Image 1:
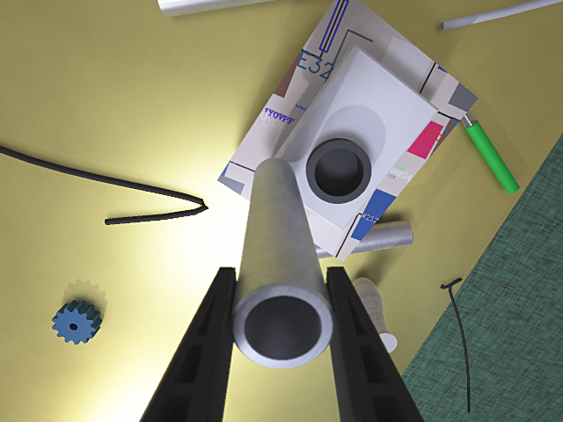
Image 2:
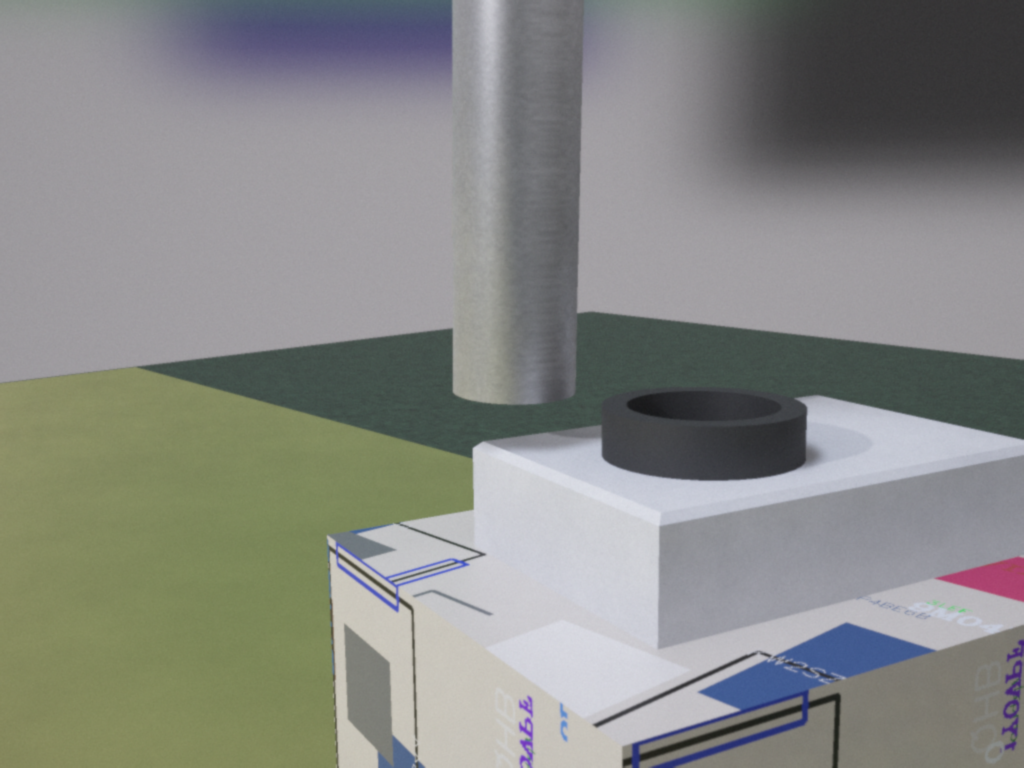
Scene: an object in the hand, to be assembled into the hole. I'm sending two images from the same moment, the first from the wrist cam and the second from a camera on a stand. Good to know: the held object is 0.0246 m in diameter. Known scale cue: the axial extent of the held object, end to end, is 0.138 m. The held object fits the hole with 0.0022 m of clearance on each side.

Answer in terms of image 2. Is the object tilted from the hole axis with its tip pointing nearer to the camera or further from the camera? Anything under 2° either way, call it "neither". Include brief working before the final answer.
If it were straight, the object would be seen about 79° from end-on
It's seen about 78° from end-on
Its rear end leans 79 - 78 = 1° nearer to the camera, so its tip points further from the camera
Answer: neither
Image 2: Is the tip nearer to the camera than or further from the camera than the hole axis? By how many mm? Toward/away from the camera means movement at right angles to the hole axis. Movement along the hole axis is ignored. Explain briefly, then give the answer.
Image 2: tip at (514, 390), hole at (703, 405)
Image 1: tip at (274, 178), hole at (339, 173)
Let g be the gap along the axis, d the offset away from image 2's camera, and s the offset to the right in image 2
s ≈ -36.7 mm
In image 2 it looks 2.1 mm out along the axis: 0.98 g + 0.19 d + 0.02 s = 2.1
In image 1 it looks -18.7 mm out along the axis: 0.27 g - 0.93 d + 0.24 s = -18.7
Solving: g = 0.8 mm, d = 10.9 mm
Answer: 10.9 mm further
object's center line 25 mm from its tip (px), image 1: (275, 190)
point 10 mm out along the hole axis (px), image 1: (341, 177)
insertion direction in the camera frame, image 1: [0.00, -0.32, 0.95]
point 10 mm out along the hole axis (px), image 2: (704, 352)
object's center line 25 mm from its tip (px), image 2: (515, 266)
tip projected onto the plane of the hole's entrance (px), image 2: (514, 393)
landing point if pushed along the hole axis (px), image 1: (274, 178)
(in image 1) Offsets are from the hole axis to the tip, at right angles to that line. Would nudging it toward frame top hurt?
No
